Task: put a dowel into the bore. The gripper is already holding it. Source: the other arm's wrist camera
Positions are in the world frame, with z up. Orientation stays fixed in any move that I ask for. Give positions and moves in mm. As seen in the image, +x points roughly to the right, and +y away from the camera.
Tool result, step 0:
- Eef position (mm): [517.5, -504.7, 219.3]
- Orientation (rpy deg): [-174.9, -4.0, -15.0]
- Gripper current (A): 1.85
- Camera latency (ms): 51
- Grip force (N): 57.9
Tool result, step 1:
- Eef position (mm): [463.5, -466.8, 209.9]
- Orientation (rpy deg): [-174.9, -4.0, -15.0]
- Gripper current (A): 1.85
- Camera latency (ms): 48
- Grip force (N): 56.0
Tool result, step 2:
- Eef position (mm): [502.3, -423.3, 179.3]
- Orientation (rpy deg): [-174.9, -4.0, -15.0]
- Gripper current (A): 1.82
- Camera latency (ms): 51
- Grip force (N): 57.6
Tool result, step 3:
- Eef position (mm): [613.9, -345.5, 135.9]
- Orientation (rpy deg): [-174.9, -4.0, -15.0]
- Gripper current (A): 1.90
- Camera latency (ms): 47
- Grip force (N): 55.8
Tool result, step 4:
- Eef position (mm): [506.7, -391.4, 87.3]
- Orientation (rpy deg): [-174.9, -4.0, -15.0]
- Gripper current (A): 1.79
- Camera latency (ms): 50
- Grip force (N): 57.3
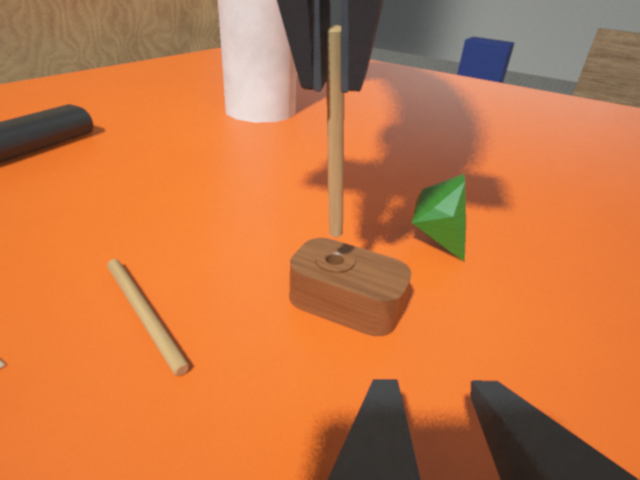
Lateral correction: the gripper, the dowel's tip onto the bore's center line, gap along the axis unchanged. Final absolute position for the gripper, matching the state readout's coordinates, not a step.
[507.7, -388.8, 87.3]
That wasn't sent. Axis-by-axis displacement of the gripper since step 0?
[-10.8, 113.3, -132.0]
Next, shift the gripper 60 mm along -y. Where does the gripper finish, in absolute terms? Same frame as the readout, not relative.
[506.7, -451.4, 87.3]
